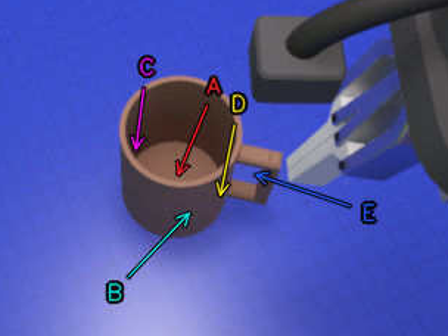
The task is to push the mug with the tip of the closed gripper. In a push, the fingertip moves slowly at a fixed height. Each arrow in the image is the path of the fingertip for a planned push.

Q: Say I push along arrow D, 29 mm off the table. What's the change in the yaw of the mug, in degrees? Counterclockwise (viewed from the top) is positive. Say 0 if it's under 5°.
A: -36
